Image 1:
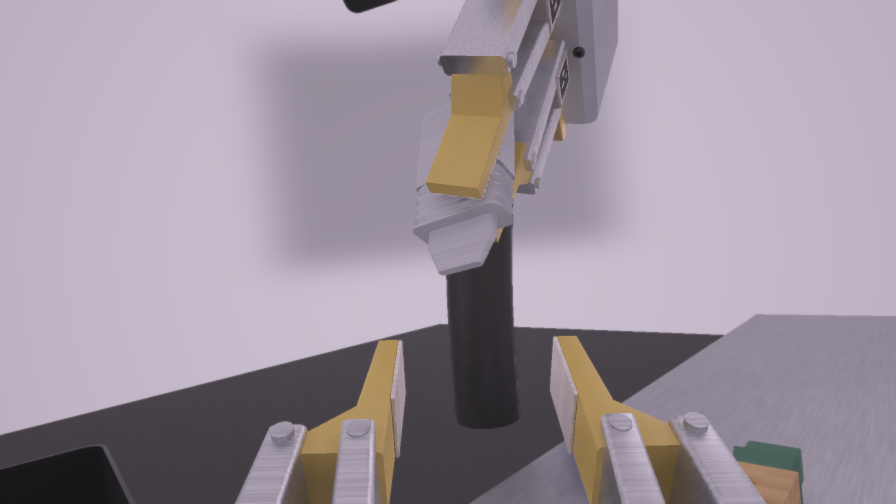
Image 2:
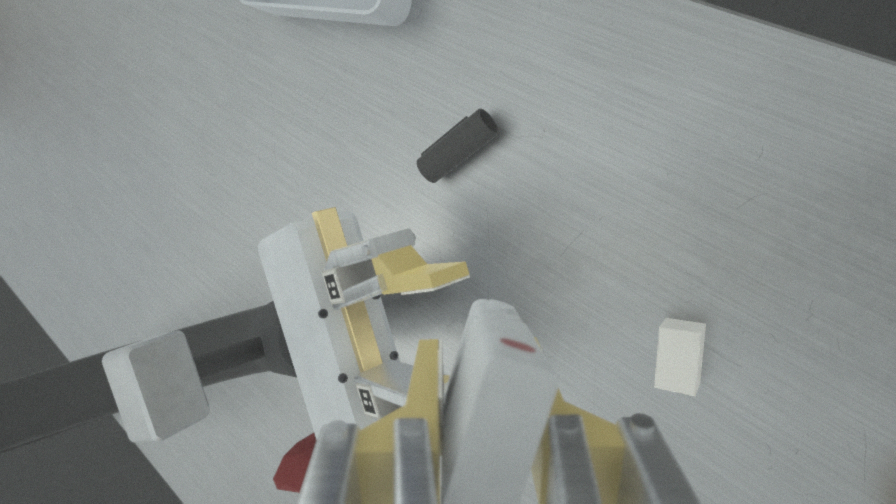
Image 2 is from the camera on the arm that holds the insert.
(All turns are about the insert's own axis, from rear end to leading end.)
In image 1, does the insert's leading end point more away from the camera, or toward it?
toward
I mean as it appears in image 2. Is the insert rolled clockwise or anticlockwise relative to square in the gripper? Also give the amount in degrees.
18 degrees clockwise
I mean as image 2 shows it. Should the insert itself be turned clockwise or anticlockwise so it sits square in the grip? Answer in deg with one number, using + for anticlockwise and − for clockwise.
18
